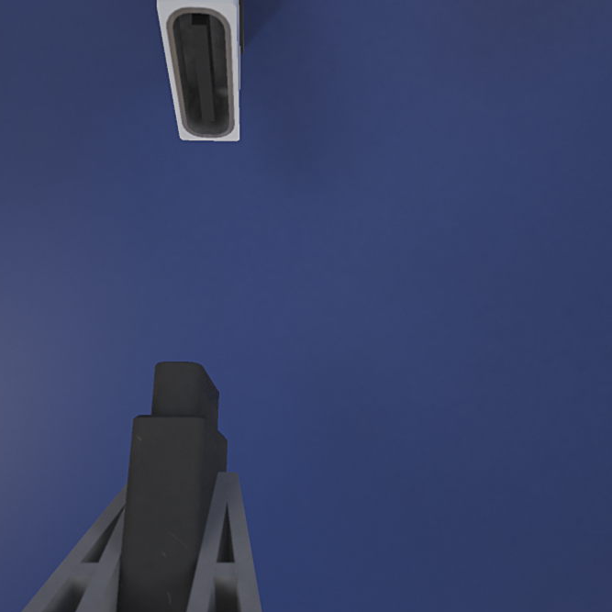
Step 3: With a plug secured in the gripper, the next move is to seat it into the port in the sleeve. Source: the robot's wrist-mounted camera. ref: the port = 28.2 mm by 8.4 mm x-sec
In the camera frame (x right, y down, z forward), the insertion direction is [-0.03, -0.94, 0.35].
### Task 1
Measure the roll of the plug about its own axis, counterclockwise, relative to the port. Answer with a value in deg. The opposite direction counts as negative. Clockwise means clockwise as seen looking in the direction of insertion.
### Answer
4
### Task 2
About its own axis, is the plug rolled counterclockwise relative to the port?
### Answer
yes
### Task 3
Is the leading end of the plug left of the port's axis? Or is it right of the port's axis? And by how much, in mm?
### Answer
1 mm left
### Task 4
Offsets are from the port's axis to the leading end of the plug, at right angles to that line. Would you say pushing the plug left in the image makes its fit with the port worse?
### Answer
Yes
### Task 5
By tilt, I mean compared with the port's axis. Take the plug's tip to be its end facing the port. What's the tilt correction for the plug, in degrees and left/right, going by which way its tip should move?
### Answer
2° left
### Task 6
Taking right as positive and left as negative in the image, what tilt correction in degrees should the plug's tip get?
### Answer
-2°
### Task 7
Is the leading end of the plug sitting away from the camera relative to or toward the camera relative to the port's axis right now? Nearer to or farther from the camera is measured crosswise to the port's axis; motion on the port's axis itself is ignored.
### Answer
away
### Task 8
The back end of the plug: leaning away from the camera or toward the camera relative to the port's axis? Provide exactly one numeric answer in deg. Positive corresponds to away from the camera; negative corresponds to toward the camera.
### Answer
3
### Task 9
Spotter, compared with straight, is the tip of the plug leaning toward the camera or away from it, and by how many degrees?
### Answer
Toward the camera, 3°
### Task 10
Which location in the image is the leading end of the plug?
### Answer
(190, 379)
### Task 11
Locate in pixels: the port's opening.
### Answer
(204, 81)
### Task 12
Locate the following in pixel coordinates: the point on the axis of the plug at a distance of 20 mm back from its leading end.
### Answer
(183, 492)
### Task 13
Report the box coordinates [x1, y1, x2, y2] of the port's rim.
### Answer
[172, 12, 229, 134]
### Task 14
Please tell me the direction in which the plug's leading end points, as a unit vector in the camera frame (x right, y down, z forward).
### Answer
[0.01, -0.95, 0.30]
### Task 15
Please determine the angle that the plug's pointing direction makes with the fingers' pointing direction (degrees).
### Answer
54
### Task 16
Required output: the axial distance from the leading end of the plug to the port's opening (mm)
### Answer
49
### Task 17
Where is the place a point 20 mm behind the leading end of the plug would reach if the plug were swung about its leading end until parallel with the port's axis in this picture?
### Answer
(186, 492)
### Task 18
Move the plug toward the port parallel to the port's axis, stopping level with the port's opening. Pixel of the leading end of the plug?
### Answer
(197, 157)
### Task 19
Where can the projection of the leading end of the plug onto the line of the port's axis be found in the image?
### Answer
(196, 340)
